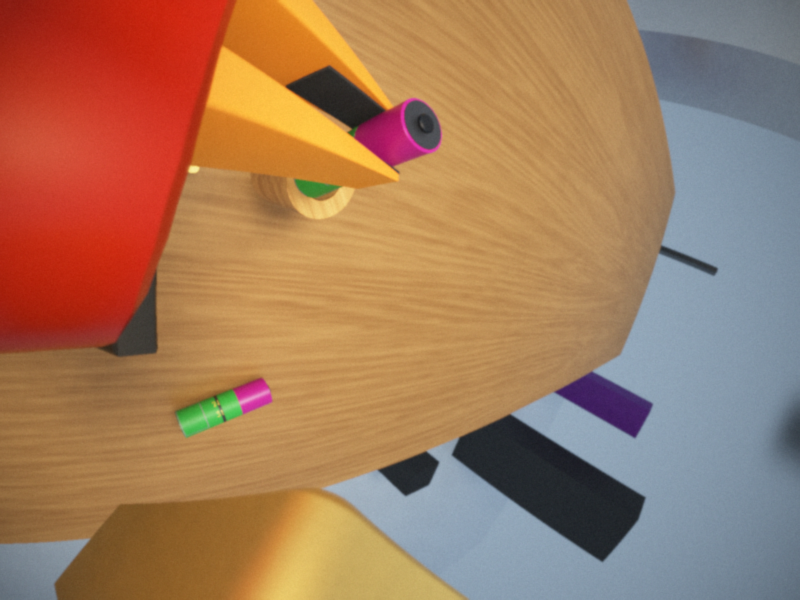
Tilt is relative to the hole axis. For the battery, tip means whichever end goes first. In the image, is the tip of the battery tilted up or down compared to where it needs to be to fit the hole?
down
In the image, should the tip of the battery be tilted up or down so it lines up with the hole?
up
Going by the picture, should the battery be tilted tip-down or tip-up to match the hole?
tip-up
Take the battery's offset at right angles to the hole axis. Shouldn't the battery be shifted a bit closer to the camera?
No
